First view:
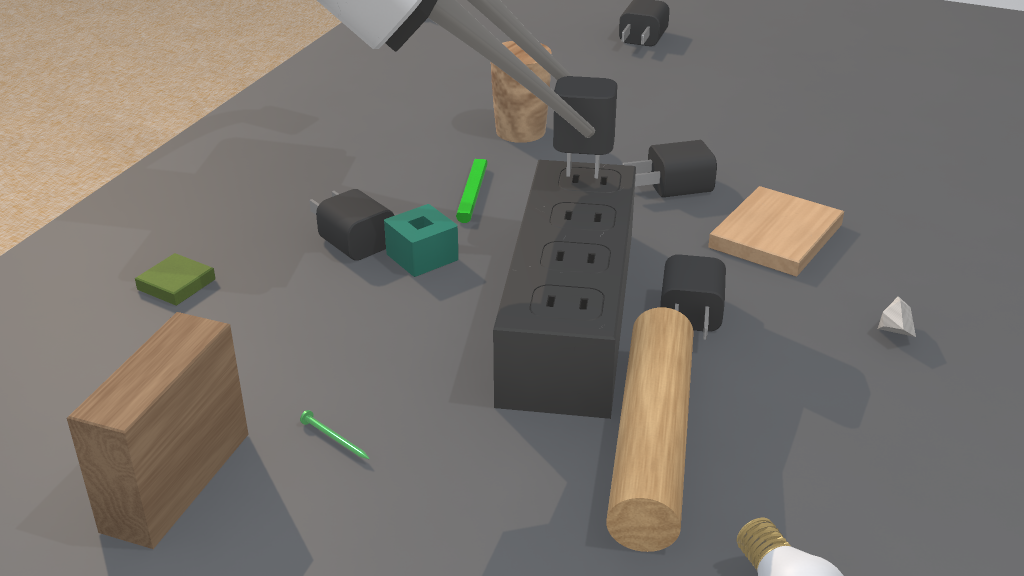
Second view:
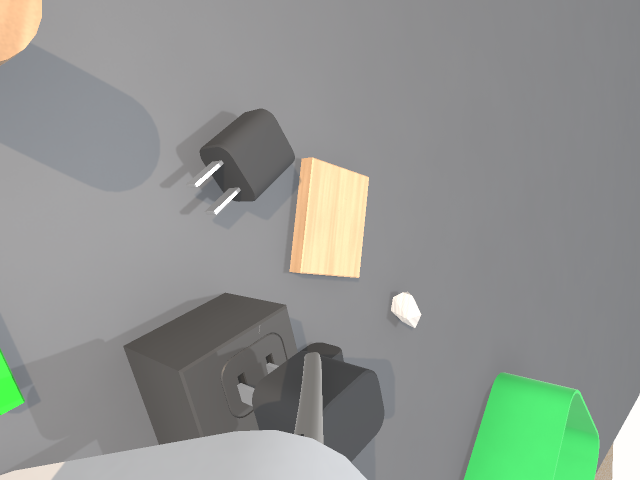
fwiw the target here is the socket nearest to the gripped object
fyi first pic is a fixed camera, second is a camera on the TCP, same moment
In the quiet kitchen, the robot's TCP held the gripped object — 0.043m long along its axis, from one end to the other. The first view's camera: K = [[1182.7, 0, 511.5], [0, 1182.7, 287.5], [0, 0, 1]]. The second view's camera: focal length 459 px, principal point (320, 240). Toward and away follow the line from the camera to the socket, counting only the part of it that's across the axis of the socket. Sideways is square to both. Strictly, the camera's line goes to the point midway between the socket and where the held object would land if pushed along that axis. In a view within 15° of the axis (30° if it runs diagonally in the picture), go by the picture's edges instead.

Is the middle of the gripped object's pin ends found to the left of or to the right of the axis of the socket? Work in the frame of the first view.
left
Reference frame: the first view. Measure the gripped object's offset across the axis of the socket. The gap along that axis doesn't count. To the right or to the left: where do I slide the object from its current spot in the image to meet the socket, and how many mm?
To the right, 3.3 mm
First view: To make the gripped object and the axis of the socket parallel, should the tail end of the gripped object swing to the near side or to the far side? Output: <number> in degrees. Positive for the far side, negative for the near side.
0
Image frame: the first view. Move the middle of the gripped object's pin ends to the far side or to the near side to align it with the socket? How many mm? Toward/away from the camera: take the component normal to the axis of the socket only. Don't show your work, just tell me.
0.1 mm to the near side
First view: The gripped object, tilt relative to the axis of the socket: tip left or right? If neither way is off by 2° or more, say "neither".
neither
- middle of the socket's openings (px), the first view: (589, 179)
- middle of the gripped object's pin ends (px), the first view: (582, 174)
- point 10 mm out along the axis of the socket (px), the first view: (590, 160)
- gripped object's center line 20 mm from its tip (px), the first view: (584, 134)
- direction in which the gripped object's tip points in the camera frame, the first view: [0.00, 0.83, 0.56]
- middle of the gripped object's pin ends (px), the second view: (255, 381)
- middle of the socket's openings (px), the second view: (257, 374)
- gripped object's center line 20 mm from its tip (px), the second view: (296, 397)
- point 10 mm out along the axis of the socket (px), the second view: (277, 381)
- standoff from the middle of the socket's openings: 2.4 mm
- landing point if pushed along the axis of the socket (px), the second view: (250, 379)
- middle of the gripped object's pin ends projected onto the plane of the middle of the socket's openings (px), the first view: (582, 179)
